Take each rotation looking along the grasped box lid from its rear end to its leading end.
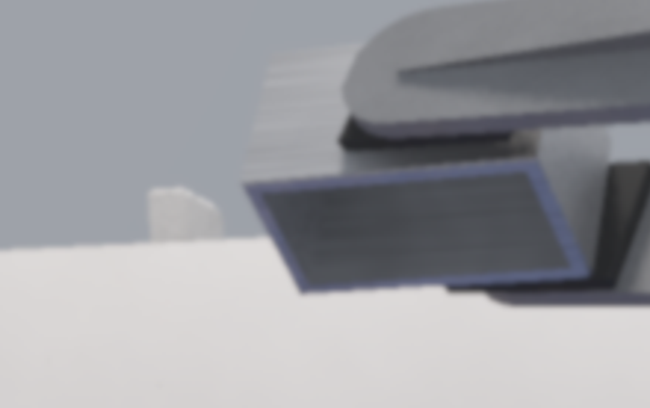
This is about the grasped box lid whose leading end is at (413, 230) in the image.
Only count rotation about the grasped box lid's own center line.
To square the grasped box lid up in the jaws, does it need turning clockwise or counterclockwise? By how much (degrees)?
clockwise, 10°
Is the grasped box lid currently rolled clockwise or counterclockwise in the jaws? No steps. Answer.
counterclockwise
